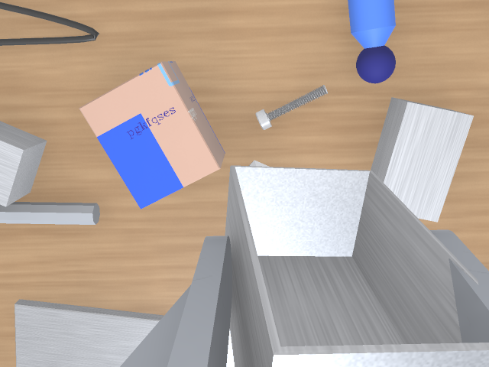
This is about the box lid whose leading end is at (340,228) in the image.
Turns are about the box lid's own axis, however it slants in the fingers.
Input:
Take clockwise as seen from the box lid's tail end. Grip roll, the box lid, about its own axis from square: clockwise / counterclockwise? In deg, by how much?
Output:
clockwise, 8 deg
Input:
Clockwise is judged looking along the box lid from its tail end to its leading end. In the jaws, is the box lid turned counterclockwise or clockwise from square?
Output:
clockwise
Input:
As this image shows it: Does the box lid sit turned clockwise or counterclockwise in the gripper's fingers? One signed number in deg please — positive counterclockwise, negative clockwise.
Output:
8
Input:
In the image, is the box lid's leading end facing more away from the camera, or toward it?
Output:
toward
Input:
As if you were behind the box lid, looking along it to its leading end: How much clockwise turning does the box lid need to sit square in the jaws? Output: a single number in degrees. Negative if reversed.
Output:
-8
